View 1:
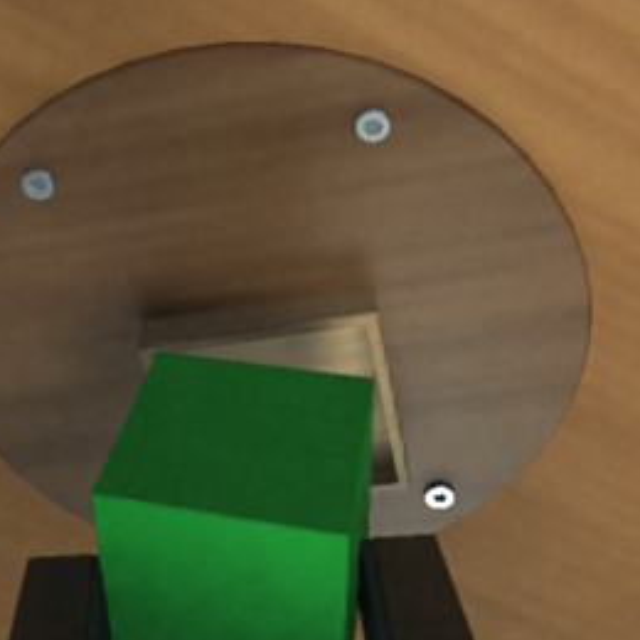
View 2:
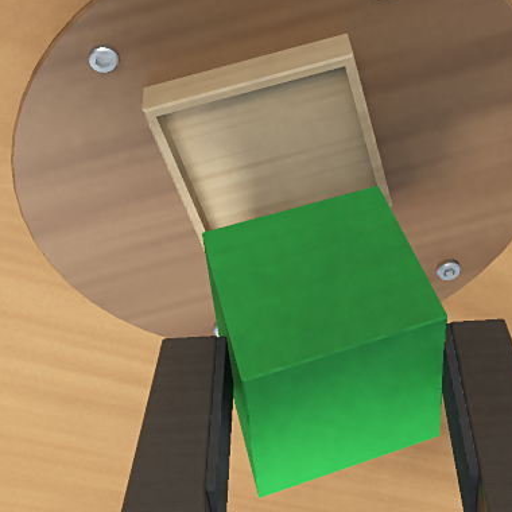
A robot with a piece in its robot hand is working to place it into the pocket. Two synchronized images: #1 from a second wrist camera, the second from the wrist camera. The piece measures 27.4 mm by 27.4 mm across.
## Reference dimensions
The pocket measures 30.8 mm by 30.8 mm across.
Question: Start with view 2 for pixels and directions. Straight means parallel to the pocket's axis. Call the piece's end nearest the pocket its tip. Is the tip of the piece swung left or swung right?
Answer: It's swung left.
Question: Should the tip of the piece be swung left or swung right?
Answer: It should be swung right.
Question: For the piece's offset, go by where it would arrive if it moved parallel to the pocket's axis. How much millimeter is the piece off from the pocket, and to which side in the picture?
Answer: 1 mm to the right
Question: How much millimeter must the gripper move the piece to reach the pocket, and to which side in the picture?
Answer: 1 mm to the left
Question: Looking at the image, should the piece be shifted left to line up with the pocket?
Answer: Yes
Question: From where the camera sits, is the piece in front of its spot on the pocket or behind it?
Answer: behind
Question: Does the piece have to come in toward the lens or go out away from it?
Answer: in
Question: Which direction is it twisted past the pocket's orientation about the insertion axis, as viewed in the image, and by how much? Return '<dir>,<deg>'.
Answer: clockwise,10
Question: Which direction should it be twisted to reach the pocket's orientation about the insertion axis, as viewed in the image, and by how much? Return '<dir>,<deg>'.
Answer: counterclockwise,10
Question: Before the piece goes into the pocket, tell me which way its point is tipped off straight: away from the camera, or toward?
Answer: Toward
